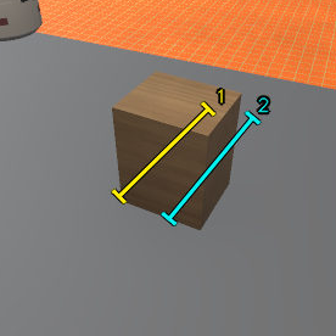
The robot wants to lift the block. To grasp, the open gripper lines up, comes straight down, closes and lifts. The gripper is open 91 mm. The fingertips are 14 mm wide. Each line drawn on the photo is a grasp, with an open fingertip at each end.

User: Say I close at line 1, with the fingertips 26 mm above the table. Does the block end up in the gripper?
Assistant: Yes
